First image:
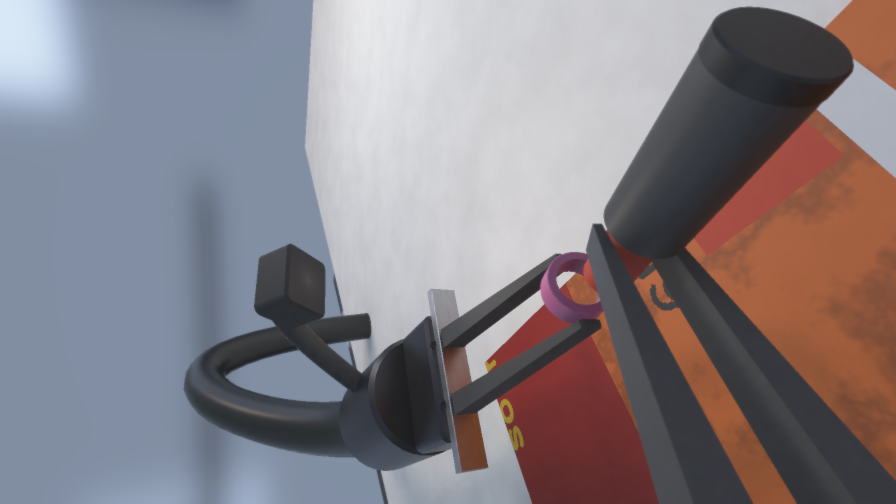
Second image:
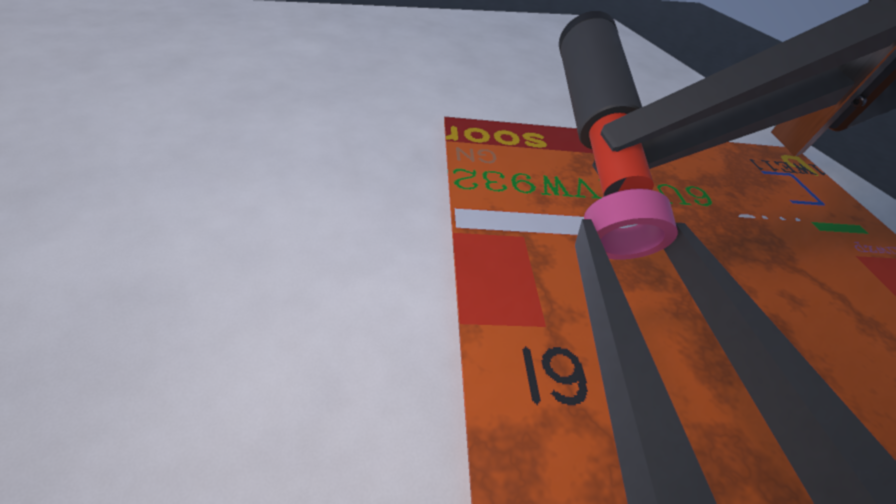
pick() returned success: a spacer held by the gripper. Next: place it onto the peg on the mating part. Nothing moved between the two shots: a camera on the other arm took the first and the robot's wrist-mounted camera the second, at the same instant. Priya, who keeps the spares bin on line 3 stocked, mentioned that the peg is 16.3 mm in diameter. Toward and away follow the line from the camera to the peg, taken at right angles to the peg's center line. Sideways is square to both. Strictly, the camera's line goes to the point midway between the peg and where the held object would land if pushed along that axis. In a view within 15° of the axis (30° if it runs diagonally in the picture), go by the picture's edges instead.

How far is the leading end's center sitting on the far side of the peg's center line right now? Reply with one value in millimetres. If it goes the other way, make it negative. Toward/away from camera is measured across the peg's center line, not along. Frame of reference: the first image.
0.5

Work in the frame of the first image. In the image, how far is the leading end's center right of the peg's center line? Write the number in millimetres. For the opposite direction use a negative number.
-5.9

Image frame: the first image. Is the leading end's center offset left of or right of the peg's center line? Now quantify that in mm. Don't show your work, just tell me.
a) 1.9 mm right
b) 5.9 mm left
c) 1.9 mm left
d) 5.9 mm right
b

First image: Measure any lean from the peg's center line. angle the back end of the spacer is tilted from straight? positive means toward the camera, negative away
-2°

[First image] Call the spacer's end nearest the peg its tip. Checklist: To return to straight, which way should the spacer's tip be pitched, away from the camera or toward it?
The tip should be pitched 2° away from the camera.
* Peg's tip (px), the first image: [606, 275]
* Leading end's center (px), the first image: [581, 281]
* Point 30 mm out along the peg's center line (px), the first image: [578, 312]
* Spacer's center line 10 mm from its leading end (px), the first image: [573, 292]
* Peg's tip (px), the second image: [628, 190]
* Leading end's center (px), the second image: [625, 212]
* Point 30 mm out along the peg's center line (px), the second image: [649, 268]
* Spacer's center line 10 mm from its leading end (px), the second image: [630, 239]
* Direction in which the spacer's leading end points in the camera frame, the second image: [0.04, -0.88, 0.47]
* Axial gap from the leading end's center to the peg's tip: 11.5 mm
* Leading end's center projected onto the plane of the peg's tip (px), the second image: [618, 184]
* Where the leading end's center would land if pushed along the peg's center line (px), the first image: [592, 264]

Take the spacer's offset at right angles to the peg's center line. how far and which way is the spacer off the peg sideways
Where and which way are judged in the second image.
2.5 mm left
